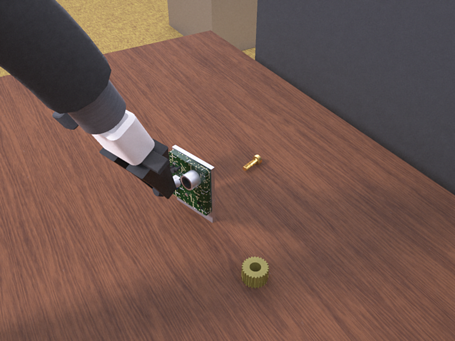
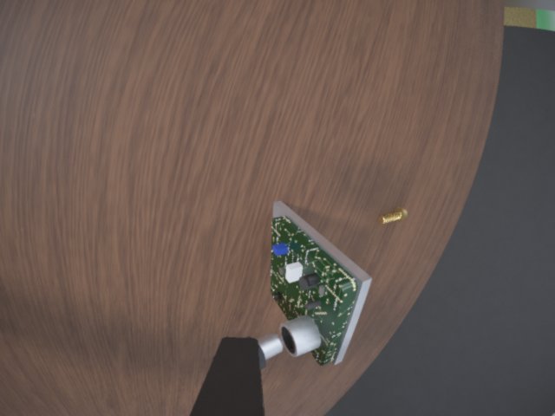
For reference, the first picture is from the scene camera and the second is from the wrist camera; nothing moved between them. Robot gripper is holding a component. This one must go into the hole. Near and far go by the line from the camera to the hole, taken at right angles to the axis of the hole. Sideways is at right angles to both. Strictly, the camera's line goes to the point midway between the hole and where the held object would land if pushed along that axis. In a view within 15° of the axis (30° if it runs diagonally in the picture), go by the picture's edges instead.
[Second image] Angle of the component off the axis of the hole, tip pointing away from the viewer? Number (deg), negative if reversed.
7
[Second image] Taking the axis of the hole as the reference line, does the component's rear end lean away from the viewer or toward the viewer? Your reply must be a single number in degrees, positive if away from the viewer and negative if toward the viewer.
-7
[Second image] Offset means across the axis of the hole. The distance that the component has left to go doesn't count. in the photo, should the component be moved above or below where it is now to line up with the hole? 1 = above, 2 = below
2
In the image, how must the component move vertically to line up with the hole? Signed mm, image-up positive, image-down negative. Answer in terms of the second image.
-1.4 mm
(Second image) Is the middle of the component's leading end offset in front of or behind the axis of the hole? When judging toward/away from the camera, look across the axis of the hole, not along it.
In front
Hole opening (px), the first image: (186, 182)
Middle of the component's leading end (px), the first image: (178, 181)
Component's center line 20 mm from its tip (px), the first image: (165, 187)
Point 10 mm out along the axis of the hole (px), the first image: (180, 186)
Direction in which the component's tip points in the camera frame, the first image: [0.69, -0.30, 0.66]
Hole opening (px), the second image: (288, 340)
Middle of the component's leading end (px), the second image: (278, 341)
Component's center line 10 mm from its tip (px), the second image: (262, 349)
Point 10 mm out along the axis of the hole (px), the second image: (271, 346)
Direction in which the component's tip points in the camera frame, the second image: [0.81, -0.18, 0.55]
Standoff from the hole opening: 7.3 mm
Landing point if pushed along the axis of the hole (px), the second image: (290, 336)
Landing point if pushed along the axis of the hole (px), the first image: (182, 179)
